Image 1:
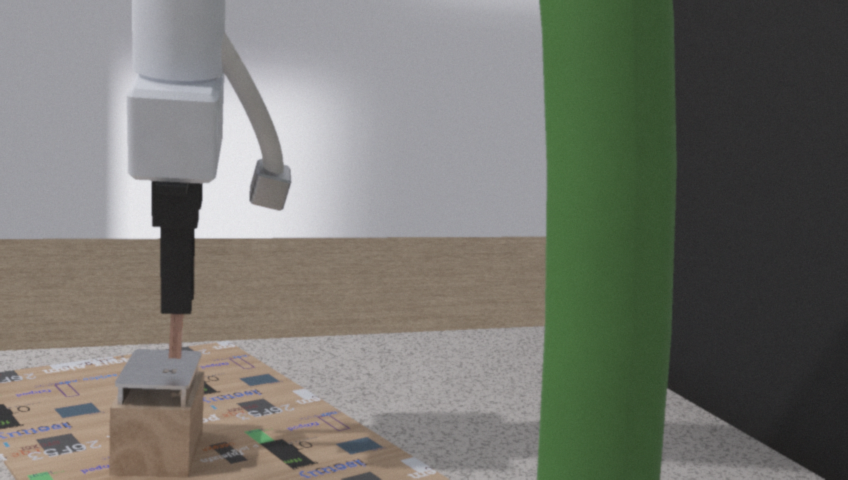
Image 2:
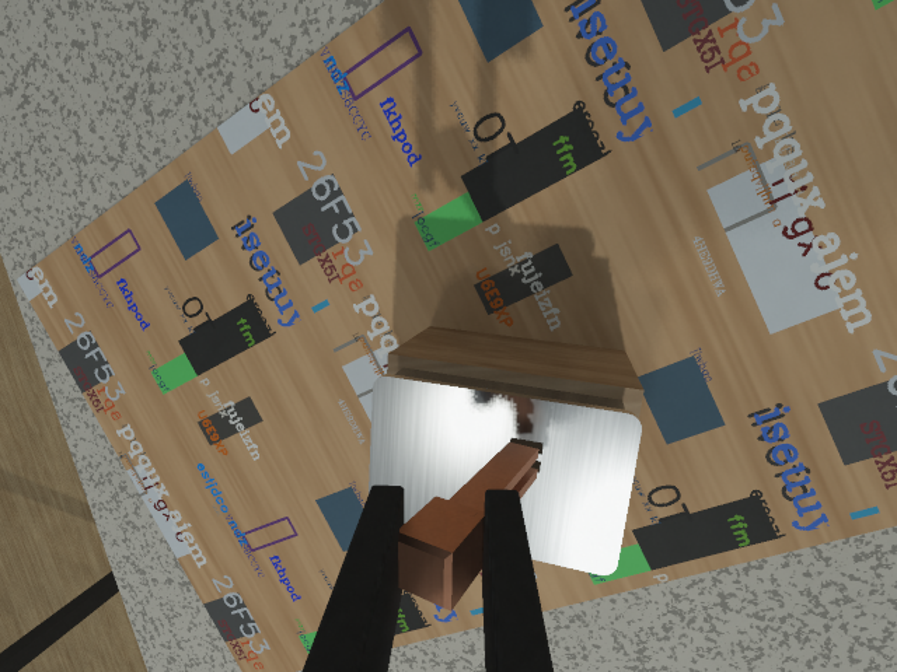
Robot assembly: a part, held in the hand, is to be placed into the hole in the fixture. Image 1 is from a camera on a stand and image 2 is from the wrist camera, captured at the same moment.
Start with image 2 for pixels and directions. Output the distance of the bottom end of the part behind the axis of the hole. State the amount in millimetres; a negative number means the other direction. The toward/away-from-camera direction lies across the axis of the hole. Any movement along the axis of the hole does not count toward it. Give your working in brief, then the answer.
Image 2: tip at (522, 459), hole at (525, 455)
Image 1: tip at (174, 358), hole at (169, 371)
Let g be the gap along the axis, d the offset away from image 2's camera, and s the offset to the right in image 2
s ≈ -0.4 mm
In image 2 it looks 1.3 mm out along the axis: 0.44 g + 0.9 d = 1.3
In image 1 it looks 8.8 mm out along the axis: 0.94 g + 0.07 d - 0.33 s = 8.8
Solving: g = 9.5 mm, d = -3.2 mm
Answer: -3.2
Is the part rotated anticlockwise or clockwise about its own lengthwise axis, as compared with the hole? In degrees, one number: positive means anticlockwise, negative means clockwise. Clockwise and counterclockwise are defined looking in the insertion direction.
3
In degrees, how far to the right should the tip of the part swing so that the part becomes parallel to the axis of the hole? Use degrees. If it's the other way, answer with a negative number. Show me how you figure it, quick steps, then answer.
Tip at (522, 459)
30 mm back along its center line: (469, 518)
If it were straight, that would be at (508, 528)
The difference has a component of 40.1 px to the left
At about 5.07 px/mm, that's 40.1 / 5.07 = 7.9 mm
Its back end leans asin(7.9 / 30) = 15° that way, so its tip points to the right
Answer: -15
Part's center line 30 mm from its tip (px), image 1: (177, 315)
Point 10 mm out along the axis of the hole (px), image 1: (170, 357)
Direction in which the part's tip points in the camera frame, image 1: [-0.03, 1.00, -0.07]
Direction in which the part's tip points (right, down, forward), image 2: [0.49, -0.18, 0.85]
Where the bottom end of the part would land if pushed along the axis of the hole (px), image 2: (526, 444)
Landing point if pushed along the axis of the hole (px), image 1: (174, 371)
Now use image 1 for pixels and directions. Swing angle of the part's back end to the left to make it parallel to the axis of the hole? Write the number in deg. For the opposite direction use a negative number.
1
